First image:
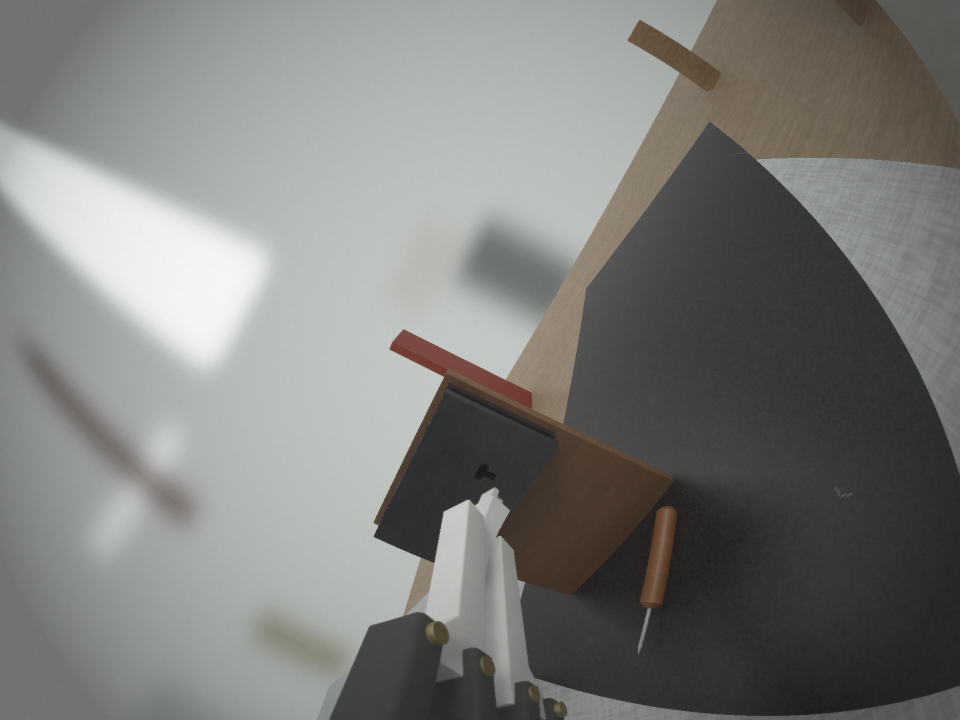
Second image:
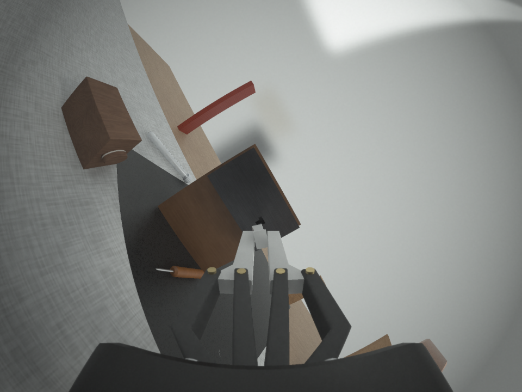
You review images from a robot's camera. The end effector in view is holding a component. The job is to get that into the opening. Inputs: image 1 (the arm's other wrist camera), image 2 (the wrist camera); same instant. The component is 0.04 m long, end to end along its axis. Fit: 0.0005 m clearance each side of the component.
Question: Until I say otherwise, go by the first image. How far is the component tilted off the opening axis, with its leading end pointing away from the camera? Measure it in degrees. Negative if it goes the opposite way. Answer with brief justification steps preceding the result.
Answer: Leading end at (494, 496)
10 mm back along its center line: (487, 514)
If it were straight, that would be at (494, 513)
The difference has a component of 1.8 px further from the camera
At about 2.18 px/mm, that's 1.8 / 2.18 = 0.8 mm
Its tail end leans asin(0.8 / 10) = 5° that way, so its leading end points nearer to the camera
Answer: -5
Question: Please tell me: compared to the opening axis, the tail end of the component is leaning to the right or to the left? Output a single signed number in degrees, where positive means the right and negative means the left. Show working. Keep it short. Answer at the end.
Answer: Leading end at (494, 496)
10 mm back along its center line: (487, 514)
If it were straight, that would be at (494, 513)
The difference has a component of 6.6 px to the left
At about 2.93 px/mm, that's 6.6 / 2.93 = 2.3 mm
Its tail end leans asin(2.3 / 10) = 13° that way, so its leading end points to the right
Answer: -13
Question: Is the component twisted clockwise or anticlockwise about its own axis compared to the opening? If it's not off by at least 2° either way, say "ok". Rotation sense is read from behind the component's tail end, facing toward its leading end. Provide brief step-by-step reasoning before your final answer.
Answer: Across its leading end, its midline runs from (488, 490) to (501, 502)
Matched to the opening, that would run from (486, 491) to (502, 500)
So it's rolled about 19° clockwise
Answer: Clockwise
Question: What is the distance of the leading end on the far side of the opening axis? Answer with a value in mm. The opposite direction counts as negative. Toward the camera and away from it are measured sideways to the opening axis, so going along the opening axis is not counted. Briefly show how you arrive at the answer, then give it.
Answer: The first image: leading end at (494, 496), opening at (486, 474)
The second image: leading end at (257, 230), opening at (259, 221)
Let g be the gap along the axis, d the offset away from the first image's camera, and s the offset to the right in the first image
s ≈ 3.6 mm
In the first image it looks 8.0 mm out along the axis: 0.56 g + 0.83 d - 0.02 s = 8.0
In the second image it looks 7.8 mm out along the axis: 0.33 g - 0.56 d + 0.76 s = 7.8
Solving: g = 14.8 mm, d = -0.3 mm
Answer: -0.3
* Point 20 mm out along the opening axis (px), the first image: (484, 505)
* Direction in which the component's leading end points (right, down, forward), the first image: [0.28, -0.35, 0.89]
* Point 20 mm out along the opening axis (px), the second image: (259, 229)
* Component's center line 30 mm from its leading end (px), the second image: (260, 237)
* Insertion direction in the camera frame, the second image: [-0.01, -0.21, 0.98]
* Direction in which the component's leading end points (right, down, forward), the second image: [-0.08, 0.03, 1.00]
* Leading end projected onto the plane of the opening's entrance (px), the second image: (257, 224)
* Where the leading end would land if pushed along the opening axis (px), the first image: (495, 474)
